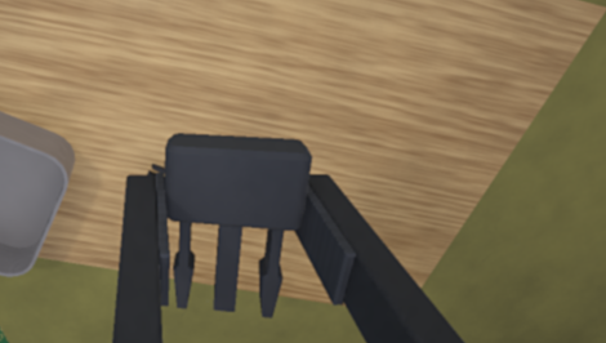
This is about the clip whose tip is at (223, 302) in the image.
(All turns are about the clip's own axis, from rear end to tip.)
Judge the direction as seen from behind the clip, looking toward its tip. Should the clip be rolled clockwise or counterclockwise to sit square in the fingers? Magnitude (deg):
counterclockwise, 9°
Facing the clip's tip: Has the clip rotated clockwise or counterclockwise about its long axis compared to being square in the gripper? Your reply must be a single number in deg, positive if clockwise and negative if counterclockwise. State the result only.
-9
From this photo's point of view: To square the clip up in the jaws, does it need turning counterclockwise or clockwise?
counterclockwise
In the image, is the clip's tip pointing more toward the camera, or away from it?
away
